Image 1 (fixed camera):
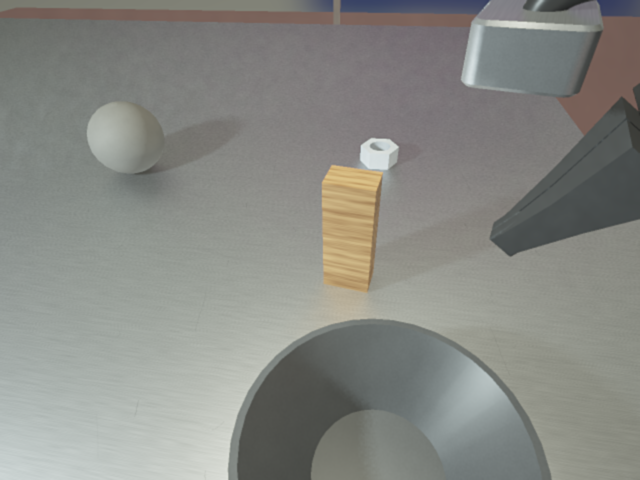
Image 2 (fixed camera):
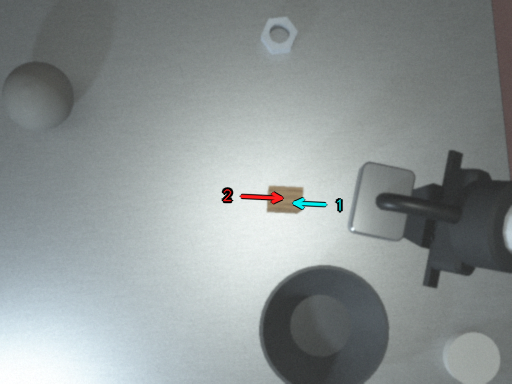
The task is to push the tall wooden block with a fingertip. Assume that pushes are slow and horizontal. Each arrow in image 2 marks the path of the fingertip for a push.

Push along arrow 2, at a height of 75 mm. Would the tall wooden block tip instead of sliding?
Yes.
